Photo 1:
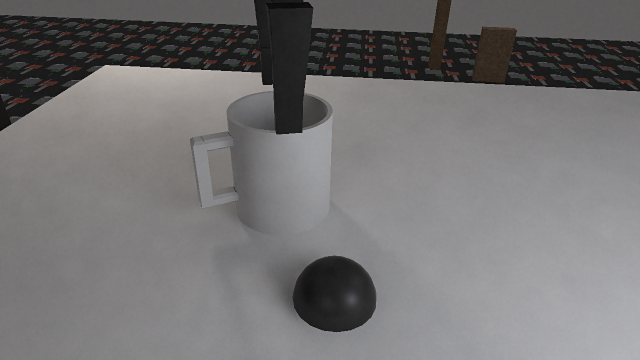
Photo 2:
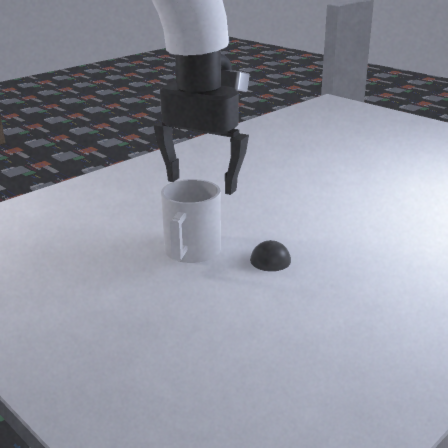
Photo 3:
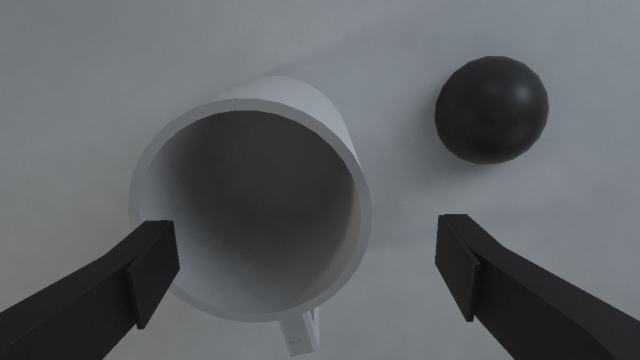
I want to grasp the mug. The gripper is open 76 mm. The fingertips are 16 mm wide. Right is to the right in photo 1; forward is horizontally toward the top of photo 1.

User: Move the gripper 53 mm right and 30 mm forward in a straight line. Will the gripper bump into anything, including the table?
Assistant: No.
